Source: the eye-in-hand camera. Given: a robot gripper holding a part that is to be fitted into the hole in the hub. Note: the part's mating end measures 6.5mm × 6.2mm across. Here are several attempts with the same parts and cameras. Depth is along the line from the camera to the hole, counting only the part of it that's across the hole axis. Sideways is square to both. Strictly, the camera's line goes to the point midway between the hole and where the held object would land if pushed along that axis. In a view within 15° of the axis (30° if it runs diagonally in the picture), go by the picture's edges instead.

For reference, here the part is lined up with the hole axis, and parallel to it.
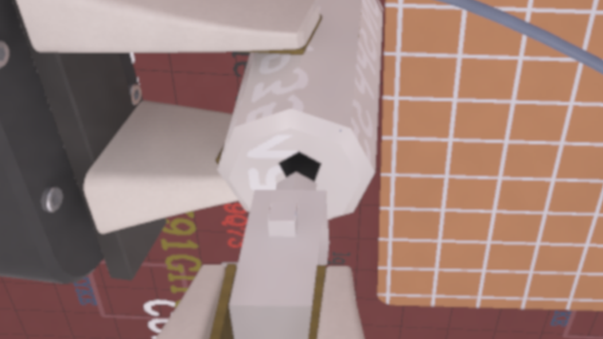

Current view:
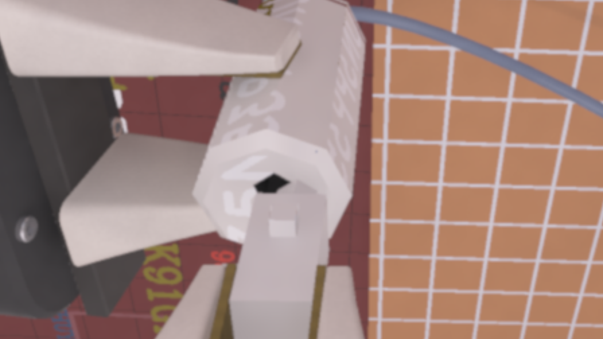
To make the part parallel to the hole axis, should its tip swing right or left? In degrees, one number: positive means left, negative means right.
0
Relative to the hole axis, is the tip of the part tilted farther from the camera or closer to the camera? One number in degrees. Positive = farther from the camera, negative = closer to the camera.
0
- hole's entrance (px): (275,191)
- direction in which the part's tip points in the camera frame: [0.00, -0.50, 0.87]

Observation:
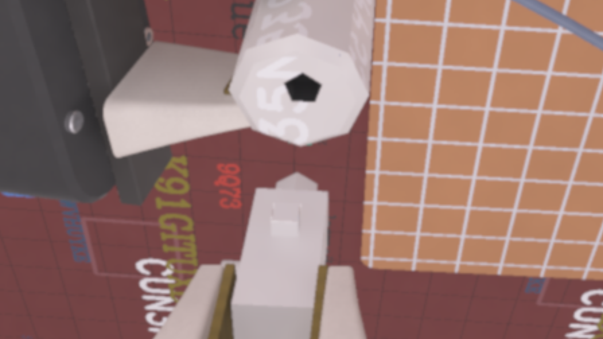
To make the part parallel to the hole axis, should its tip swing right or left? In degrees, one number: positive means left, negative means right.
0
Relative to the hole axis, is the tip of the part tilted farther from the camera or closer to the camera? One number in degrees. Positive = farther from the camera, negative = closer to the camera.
0
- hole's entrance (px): (303,88)
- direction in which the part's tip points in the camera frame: [0.00, -0.56, 0.83]

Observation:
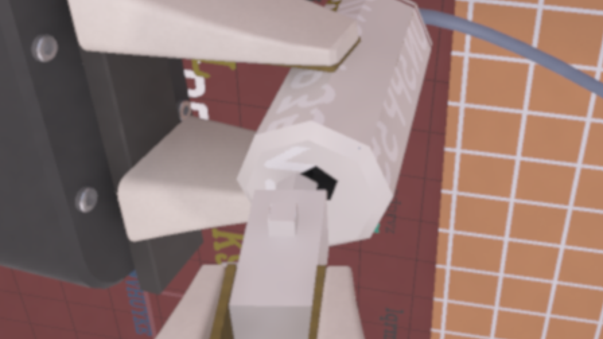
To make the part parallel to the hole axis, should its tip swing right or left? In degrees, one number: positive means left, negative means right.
-10
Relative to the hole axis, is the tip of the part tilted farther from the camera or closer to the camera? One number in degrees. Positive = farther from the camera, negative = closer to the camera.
-2
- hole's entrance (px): (316,184)
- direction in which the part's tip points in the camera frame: [0.00, -0.56, 0.83]

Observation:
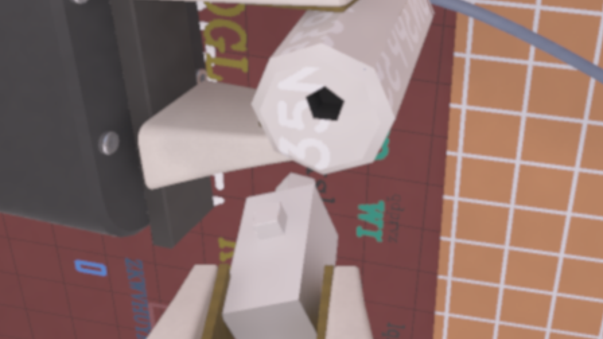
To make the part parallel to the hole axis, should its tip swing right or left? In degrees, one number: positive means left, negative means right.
-13
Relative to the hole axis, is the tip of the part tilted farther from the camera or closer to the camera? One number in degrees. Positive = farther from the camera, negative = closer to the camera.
-5
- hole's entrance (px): (325,104)
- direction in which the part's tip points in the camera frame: [0.00, -0.56, 0.83]

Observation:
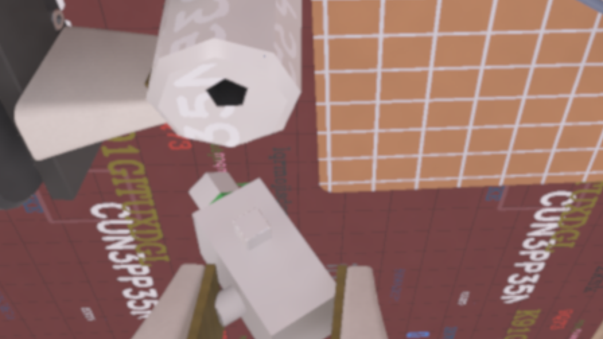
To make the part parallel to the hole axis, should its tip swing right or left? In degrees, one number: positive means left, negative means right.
-32
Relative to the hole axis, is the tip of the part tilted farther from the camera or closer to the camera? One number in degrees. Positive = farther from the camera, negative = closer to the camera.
0
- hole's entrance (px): (227,93)
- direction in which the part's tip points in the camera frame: [-0.60, -0.63, 0.50]

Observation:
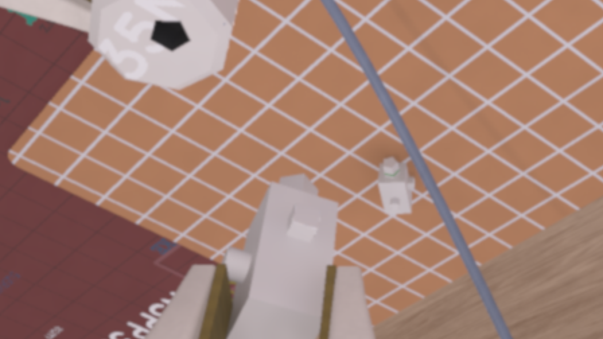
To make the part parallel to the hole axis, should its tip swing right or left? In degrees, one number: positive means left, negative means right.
3
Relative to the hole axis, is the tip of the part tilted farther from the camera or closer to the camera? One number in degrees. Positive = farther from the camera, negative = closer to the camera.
2
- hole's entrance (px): (169,34)
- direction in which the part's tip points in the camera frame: [0.00, -0.56, 0.83]

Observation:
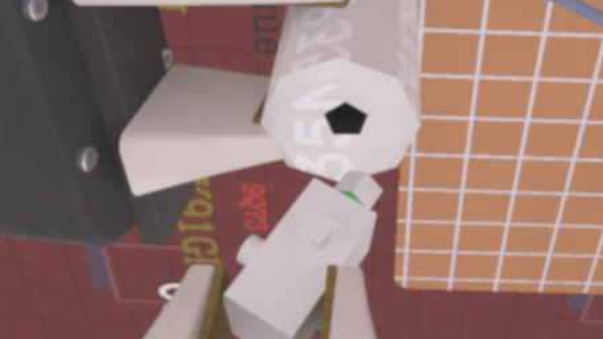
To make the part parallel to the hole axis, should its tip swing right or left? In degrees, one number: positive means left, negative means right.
28
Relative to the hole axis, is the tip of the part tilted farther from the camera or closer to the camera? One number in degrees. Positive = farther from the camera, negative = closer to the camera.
-14
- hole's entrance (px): (346,120)
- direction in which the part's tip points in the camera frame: [0.48, -0.62, 0.62]
